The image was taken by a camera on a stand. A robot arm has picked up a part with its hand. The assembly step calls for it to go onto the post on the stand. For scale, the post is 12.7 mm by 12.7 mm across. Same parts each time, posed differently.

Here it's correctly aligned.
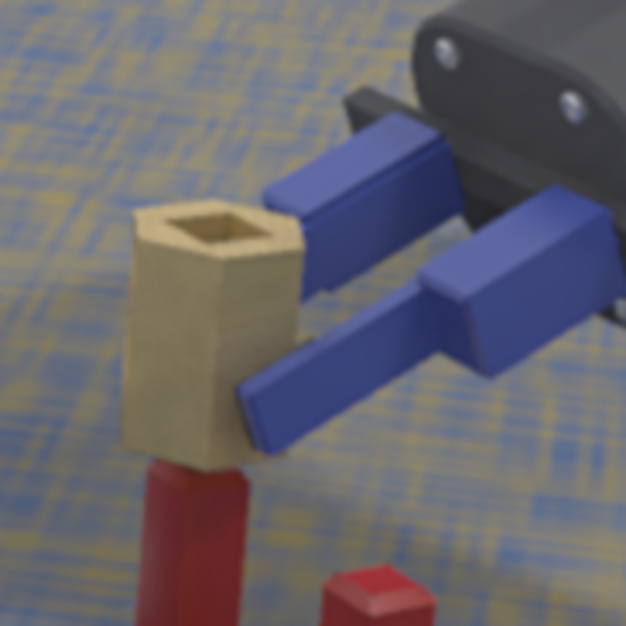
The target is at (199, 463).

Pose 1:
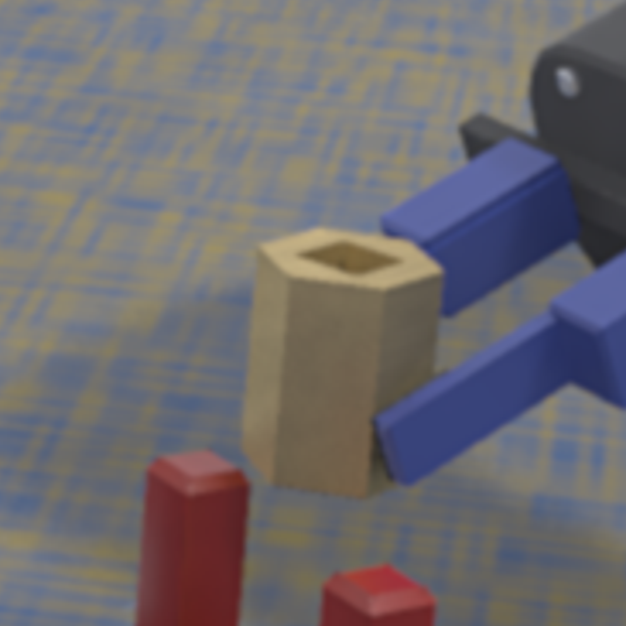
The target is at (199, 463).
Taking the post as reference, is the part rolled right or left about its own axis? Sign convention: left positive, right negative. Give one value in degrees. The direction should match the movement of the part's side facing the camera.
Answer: -16
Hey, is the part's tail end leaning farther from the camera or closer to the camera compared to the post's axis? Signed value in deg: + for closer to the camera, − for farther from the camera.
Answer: 0
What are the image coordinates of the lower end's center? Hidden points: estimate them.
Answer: (332, 465)
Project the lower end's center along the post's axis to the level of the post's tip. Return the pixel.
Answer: (332, 466)
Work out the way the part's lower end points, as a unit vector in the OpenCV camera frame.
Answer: [-0.07, 0.98, 0.19]
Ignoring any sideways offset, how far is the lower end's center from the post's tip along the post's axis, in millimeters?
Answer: 0.2 mm

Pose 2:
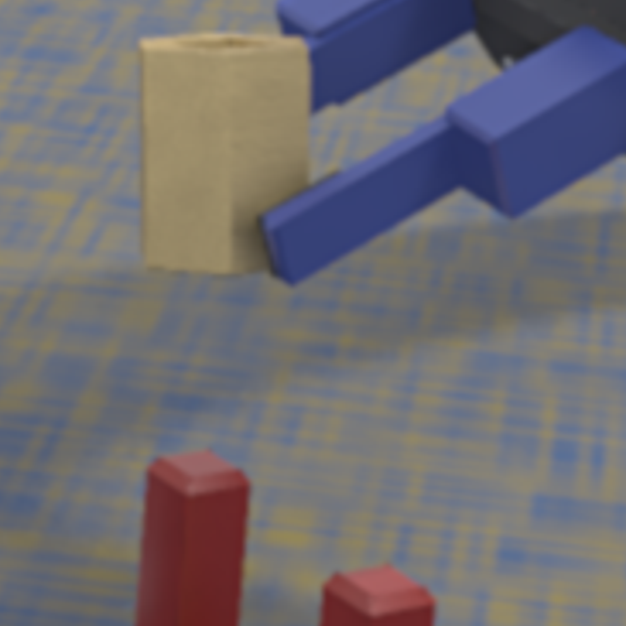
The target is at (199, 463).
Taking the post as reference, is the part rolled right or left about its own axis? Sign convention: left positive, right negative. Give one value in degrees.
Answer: -1
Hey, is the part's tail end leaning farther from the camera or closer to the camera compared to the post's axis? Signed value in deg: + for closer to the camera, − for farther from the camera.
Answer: -8
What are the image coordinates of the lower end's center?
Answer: (224, 260)
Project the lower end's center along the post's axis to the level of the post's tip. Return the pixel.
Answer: (209, 448)
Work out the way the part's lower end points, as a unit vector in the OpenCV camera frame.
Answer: [0.01, 1.00, 0.05]
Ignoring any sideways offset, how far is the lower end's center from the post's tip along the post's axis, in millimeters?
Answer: 31.7 mm

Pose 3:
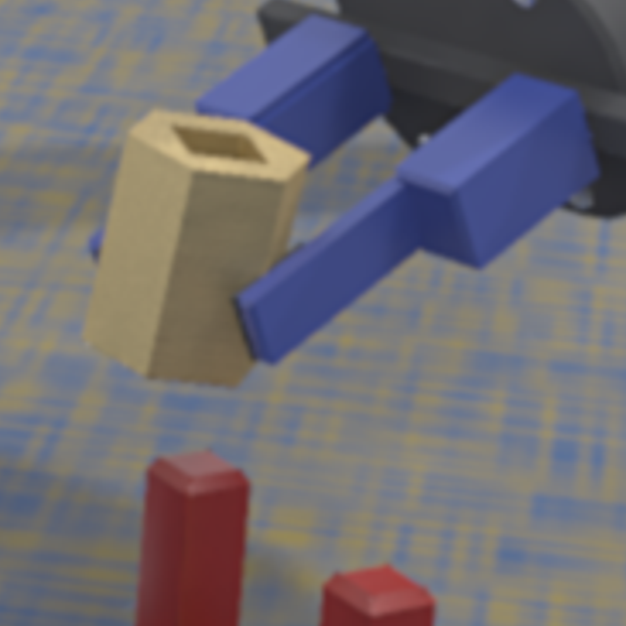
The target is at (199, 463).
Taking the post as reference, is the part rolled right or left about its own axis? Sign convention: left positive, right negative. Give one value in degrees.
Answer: 18
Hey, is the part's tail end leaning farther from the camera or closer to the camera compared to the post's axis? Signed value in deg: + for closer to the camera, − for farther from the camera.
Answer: 2
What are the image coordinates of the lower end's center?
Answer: (171, 350)
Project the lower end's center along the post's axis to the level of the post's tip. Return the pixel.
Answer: (162, 468)
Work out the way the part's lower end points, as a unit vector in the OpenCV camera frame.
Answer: [-0.21, 0.95, 0.22]
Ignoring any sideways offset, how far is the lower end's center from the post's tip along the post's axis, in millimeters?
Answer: 19.6 mm

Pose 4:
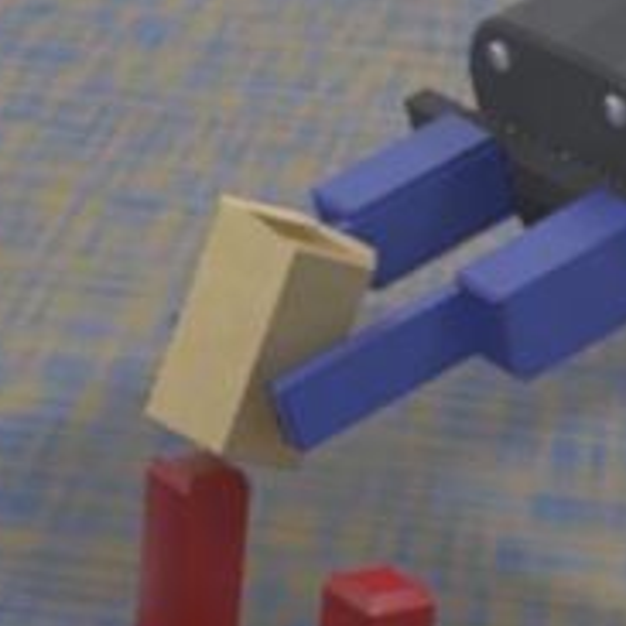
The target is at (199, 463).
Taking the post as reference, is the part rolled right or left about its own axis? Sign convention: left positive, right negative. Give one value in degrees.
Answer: 7
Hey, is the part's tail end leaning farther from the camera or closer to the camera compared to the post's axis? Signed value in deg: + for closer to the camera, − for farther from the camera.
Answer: -6
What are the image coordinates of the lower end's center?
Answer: (223, 433)
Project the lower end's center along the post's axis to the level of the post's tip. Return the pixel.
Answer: (221, 459)
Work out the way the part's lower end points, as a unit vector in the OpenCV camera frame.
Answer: [-0.34, 0.94, 0.09]
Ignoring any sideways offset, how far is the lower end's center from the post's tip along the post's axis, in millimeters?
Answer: 4.5 mm
